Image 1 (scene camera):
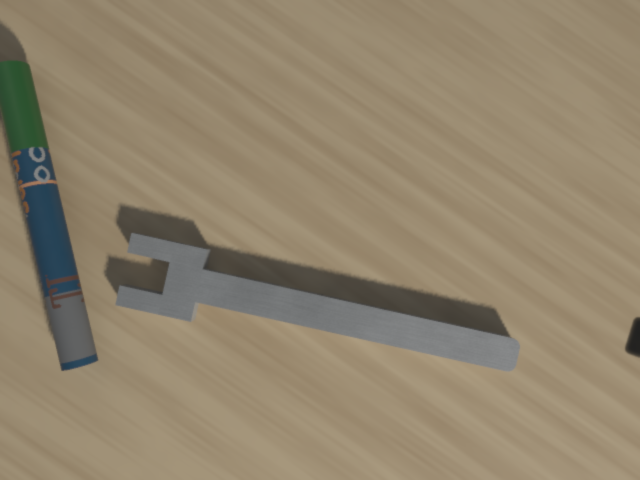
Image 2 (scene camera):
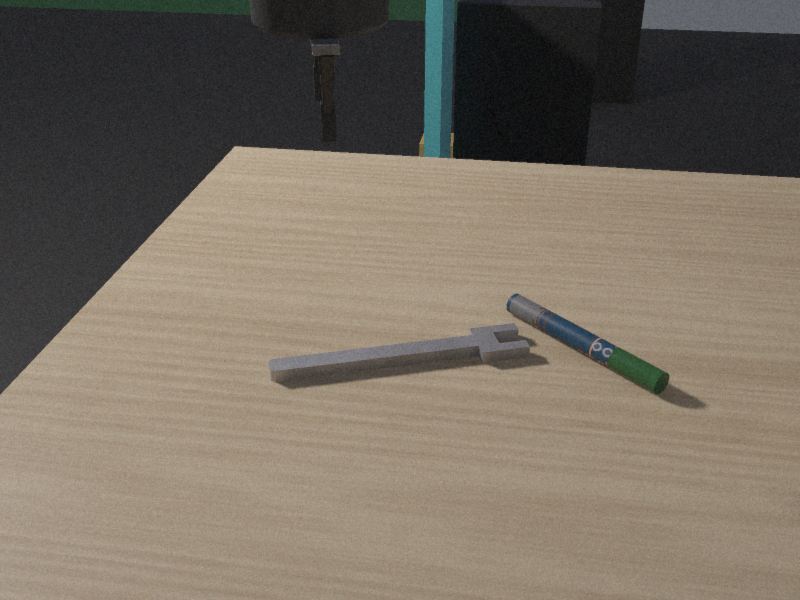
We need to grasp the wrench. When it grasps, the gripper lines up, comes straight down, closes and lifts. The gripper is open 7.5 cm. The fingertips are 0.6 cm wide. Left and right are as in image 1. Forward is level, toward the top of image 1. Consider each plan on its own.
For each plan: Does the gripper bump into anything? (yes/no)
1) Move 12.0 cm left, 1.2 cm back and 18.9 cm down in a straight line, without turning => yes
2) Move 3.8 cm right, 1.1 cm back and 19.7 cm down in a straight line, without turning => yes
